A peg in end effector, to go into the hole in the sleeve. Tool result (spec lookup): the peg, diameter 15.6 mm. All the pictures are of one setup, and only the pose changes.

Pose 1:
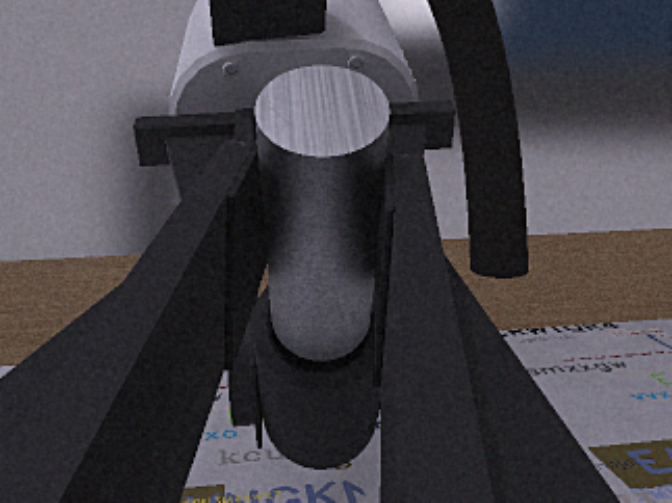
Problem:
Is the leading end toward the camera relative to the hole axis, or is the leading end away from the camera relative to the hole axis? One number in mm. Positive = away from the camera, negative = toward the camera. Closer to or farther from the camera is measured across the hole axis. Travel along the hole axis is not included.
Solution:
0.2
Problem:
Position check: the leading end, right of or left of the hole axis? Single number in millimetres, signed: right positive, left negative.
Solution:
0.0
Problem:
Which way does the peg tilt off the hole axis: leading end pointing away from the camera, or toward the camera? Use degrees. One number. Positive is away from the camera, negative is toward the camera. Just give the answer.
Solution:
0
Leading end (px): (320, 312)
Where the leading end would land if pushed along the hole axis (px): (320, 320)

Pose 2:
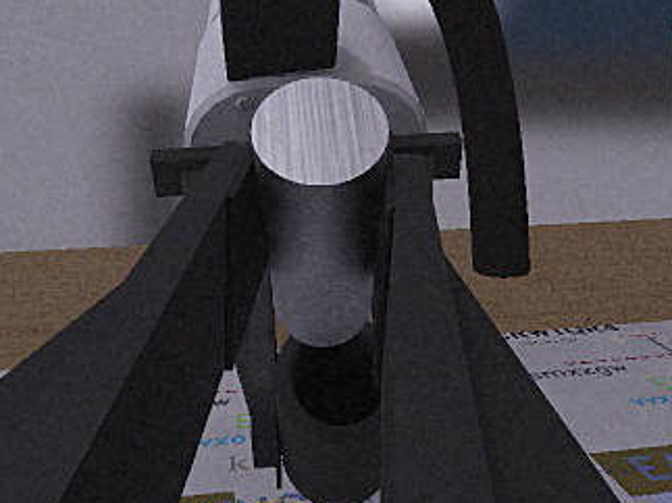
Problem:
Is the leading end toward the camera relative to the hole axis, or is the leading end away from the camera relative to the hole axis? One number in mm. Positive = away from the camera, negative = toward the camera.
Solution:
5.8
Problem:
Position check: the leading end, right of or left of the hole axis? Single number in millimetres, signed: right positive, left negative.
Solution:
-3.0
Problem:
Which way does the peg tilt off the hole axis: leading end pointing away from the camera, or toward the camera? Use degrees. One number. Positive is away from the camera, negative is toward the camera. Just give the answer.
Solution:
6
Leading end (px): (322, 297)
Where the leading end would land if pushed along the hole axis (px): (322, 340)

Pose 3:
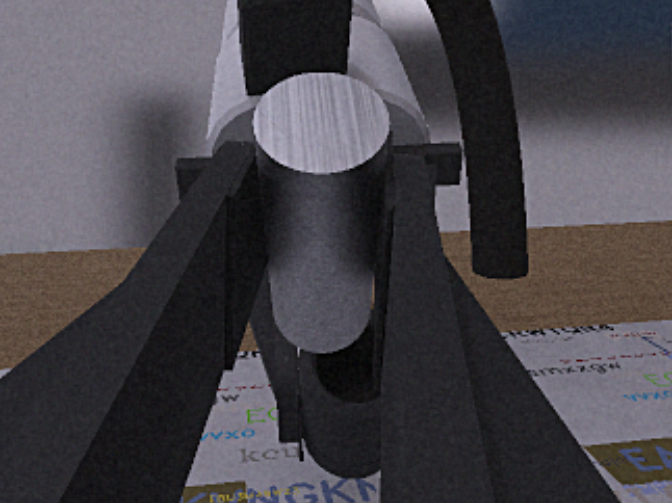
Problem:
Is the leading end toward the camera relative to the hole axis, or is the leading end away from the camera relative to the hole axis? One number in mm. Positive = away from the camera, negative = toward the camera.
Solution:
-5.2
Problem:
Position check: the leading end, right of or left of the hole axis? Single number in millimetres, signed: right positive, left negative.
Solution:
-6.3
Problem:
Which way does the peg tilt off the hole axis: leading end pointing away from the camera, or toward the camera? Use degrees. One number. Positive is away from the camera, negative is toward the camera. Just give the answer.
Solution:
3
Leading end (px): (321, 304)
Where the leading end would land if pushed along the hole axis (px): (321, 383)

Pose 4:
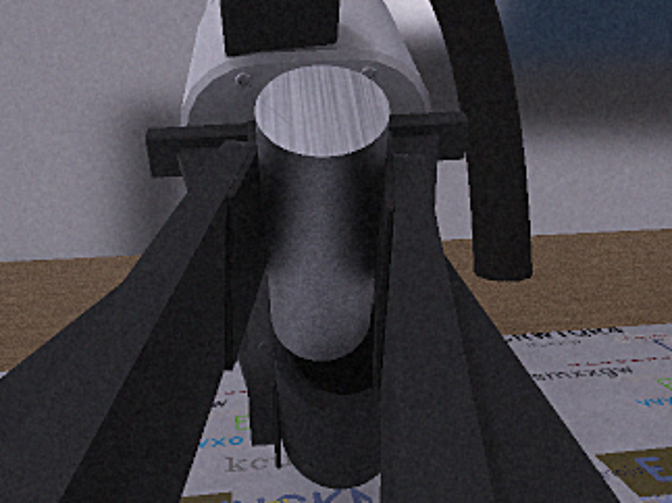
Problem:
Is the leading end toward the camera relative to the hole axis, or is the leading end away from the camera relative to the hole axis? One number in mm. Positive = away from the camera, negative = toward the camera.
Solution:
2.4
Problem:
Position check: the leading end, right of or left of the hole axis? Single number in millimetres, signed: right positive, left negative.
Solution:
-3.5
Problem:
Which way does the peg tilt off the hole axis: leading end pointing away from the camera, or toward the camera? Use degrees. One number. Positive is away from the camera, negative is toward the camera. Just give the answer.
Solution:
0
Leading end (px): (320, 312)
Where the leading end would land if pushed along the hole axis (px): (320, 326)

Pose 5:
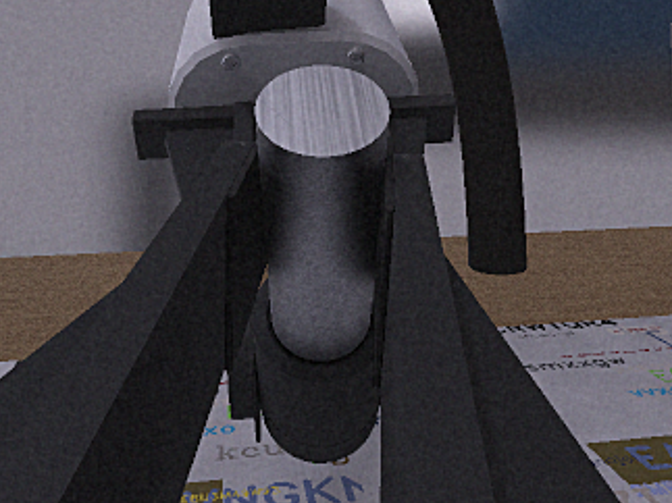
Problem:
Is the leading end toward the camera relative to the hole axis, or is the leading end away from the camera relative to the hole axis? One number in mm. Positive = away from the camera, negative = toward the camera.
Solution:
0.0
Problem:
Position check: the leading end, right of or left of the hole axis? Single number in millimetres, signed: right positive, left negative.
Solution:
0.0
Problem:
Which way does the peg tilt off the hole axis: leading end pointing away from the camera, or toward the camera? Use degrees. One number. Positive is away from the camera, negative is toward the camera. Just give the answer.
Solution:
0
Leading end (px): (320, 312)
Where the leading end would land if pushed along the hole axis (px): (320, 313)

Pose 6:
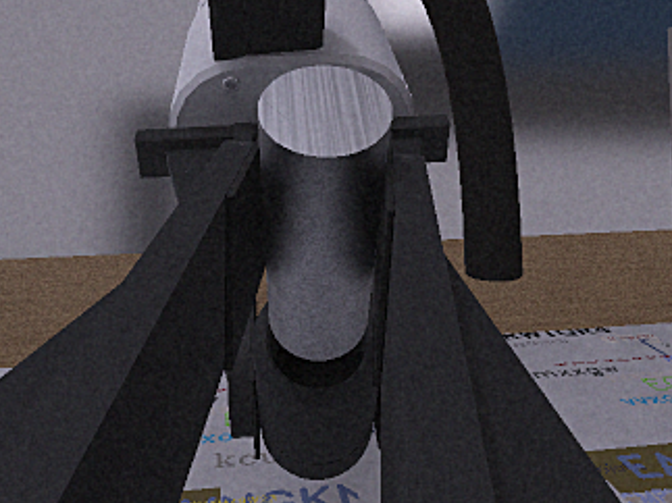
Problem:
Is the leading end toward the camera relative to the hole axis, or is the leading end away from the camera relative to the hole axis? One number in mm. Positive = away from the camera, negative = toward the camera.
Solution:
-0.1
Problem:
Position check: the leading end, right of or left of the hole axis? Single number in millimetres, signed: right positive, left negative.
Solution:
0.0
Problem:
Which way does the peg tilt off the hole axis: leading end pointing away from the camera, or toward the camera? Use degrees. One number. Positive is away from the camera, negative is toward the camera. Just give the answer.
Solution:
0
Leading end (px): (318, 312)
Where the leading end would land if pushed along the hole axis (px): (317, 338)

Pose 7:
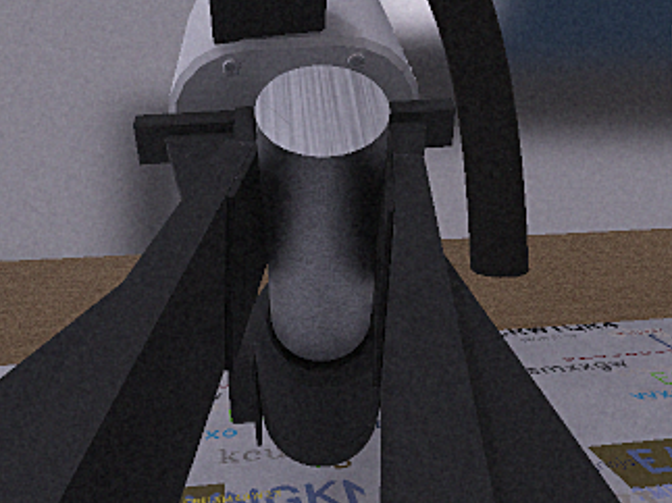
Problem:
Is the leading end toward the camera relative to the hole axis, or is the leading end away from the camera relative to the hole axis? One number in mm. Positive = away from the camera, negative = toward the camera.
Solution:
0.0
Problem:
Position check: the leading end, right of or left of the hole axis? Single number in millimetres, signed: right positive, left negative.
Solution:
0.0
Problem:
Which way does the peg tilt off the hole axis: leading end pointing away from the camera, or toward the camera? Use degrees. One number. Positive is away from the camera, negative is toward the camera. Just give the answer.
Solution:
0
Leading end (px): (320, 312)
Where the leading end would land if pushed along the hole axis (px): (320, 318)

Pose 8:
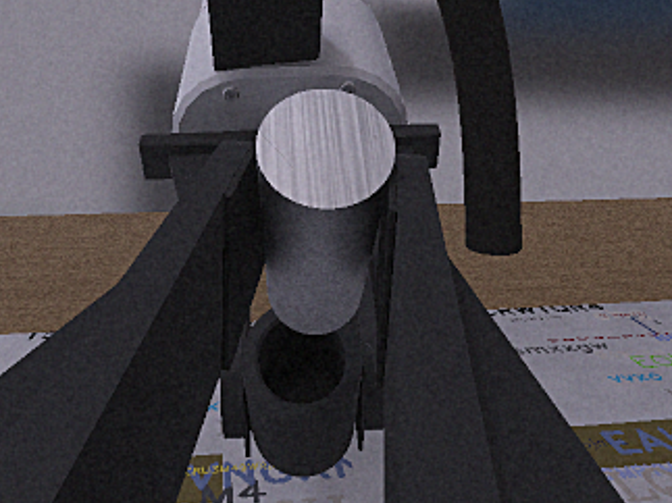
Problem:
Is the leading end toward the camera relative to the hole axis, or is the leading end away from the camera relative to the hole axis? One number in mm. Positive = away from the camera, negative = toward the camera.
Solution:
2.9
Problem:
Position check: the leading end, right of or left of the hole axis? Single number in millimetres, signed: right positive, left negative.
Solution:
2.2
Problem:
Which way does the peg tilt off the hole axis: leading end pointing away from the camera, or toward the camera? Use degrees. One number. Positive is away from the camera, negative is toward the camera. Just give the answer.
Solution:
9
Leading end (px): (314, 285)
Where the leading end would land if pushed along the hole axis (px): (314, 340)
